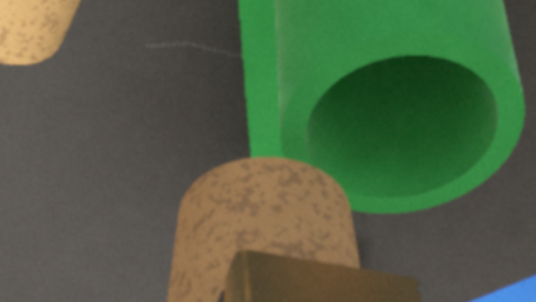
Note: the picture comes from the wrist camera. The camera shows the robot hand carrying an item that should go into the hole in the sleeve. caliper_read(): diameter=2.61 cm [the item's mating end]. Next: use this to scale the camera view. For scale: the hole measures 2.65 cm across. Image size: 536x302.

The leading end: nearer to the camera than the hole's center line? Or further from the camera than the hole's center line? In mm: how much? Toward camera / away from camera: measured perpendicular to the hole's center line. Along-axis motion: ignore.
Further, 1.8 mm
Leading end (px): [264, 218]
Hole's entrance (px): [401, 132]
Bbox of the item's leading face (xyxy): [178, 157, 349, 271]
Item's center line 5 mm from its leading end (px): [265, 247]
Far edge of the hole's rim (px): [400, 197]
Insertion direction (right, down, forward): [-0.02, -0.86, 0.50]
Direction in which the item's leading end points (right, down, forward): [-0.01, -0.86, 0.51]
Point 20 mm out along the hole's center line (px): [415, 245]

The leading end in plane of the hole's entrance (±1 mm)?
No
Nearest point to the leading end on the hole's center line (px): [409, 196]
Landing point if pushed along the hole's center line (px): [262, 155]
